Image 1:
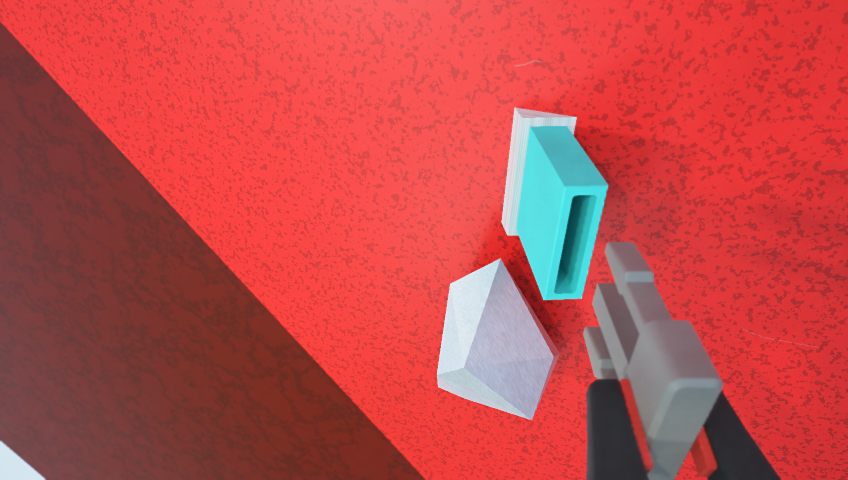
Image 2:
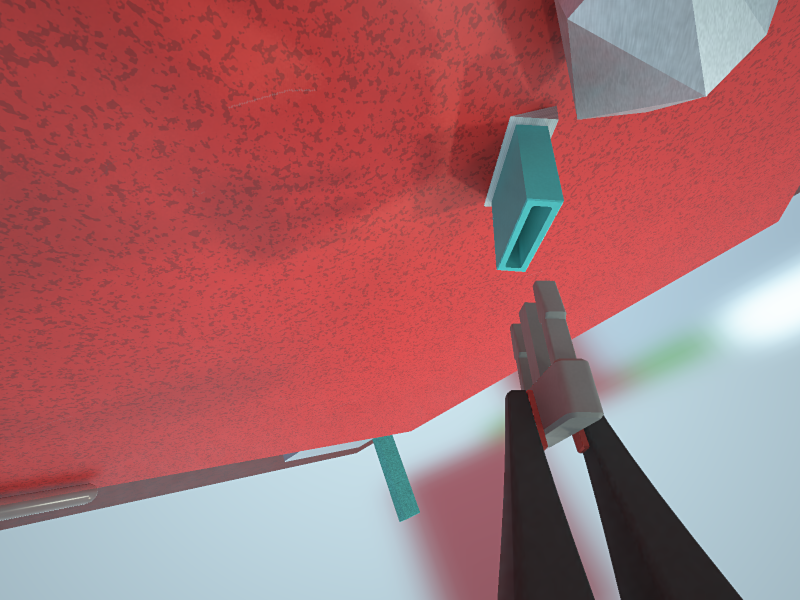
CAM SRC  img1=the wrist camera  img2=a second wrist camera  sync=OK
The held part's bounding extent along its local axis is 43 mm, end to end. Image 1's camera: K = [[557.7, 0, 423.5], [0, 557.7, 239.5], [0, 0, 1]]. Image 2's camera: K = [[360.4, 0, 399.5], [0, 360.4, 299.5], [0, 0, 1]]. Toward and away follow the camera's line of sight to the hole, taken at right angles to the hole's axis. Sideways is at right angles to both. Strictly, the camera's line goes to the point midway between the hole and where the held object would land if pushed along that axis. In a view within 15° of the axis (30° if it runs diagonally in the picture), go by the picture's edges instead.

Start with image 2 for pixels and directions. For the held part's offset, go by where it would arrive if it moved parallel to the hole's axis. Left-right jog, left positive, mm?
-1.5 mm
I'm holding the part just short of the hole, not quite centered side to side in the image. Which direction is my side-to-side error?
Leftward.
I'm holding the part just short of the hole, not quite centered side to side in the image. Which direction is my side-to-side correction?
Rightward.
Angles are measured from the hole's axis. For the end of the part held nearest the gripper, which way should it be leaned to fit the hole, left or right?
left
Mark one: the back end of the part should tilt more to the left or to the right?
left
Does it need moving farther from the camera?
No.
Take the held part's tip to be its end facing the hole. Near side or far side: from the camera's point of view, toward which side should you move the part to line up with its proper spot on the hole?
Near side
